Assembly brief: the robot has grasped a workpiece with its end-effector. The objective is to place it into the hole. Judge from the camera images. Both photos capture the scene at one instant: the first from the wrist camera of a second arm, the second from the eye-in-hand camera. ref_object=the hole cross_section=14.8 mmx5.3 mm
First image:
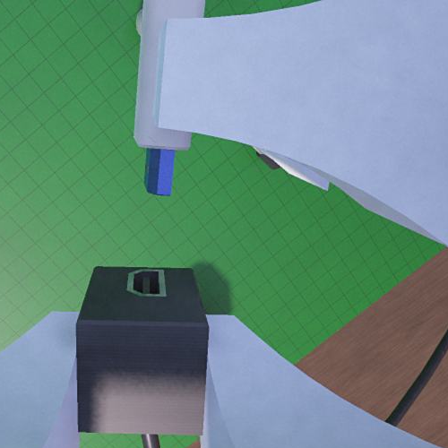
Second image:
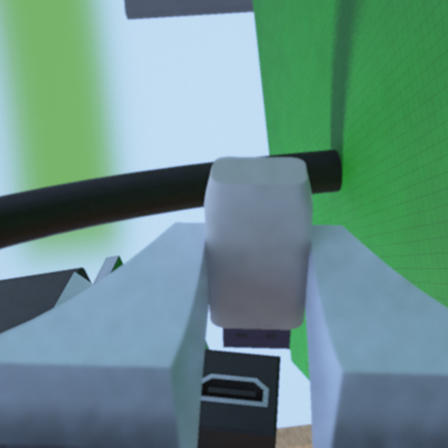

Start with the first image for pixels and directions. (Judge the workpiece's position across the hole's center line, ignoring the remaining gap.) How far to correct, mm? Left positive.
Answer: 2 mm
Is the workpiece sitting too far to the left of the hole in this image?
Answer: No
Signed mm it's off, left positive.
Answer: -2 mm
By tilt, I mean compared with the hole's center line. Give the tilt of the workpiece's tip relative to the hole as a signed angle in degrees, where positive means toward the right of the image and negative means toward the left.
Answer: -3°
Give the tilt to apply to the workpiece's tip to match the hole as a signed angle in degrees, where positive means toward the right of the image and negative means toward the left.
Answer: +3°
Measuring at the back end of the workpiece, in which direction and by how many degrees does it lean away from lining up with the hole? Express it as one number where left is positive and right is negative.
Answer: -3°
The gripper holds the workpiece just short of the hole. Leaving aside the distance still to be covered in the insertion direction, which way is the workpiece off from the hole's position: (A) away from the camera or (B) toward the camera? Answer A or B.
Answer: A
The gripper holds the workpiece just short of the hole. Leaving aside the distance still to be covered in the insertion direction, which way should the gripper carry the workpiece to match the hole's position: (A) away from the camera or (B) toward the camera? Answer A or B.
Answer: B
